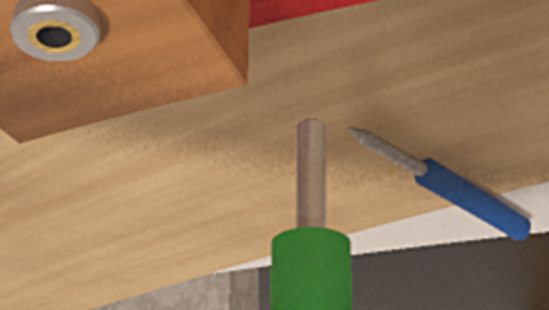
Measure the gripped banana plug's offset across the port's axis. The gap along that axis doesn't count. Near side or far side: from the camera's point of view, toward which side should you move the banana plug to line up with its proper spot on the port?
Near side

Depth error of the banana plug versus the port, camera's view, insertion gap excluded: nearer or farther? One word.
farther

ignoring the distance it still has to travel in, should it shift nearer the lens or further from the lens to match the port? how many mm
nearer the lens, 15.2 mm

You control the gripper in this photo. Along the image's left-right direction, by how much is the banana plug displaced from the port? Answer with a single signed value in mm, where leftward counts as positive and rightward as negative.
-33.3 mm

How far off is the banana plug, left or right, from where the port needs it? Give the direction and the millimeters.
33.3 mm right

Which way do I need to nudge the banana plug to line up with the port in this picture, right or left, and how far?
Left, 33.3 mm
